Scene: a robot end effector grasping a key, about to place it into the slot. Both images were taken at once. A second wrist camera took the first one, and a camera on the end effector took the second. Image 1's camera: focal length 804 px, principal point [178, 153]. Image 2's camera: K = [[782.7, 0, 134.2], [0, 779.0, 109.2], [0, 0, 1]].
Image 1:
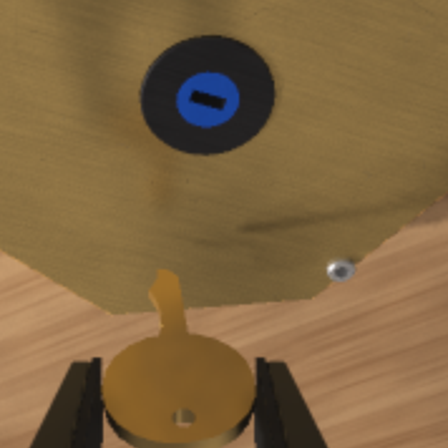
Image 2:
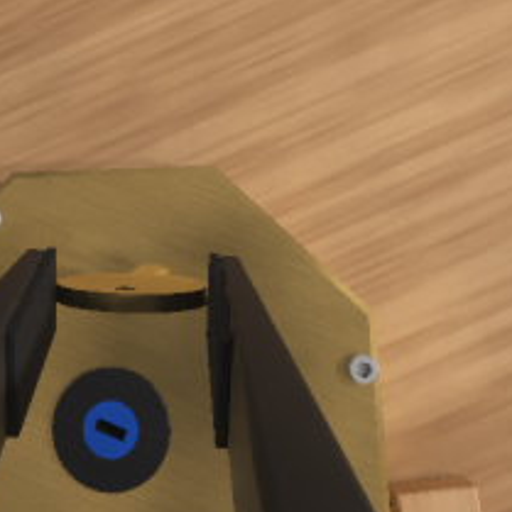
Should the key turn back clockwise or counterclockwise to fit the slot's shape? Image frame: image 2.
clockwise
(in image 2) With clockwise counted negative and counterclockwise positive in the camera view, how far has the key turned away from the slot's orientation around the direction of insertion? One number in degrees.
+19°
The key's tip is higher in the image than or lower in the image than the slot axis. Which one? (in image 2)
Higher
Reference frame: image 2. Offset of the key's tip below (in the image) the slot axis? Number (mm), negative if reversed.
-36
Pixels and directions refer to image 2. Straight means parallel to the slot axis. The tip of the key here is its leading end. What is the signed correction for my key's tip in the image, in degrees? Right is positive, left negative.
-3°
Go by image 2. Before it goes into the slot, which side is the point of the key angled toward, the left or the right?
It's angled toward the right.
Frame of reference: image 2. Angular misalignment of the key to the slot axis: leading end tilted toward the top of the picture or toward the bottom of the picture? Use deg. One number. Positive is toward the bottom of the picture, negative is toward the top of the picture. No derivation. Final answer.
-6
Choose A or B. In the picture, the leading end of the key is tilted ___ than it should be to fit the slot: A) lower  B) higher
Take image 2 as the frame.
B
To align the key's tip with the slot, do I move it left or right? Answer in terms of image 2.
Left
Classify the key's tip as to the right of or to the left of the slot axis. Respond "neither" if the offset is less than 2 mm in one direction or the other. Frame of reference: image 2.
Right
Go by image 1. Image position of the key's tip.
[161, 273]
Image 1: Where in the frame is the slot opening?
[208, 100]
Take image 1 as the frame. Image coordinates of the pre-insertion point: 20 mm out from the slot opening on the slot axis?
[217, 154]
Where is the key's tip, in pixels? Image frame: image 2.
[157, 269]
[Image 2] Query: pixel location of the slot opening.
[110, 429]
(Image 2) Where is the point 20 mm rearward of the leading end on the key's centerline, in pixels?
[144, 280]
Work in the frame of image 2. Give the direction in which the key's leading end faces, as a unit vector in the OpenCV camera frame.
[0.15, 0.09, 0.98]
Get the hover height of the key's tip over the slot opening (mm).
11
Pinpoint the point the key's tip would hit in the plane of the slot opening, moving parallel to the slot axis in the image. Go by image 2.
[160, 268]
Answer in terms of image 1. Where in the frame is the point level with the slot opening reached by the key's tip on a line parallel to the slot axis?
[159, 241]
